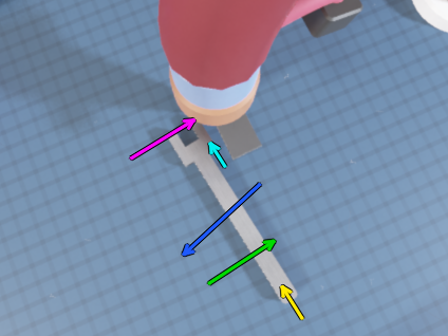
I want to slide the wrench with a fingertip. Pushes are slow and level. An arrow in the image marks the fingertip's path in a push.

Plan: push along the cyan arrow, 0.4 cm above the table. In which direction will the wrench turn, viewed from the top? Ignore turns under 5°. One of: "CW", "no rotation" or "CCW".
no rotation
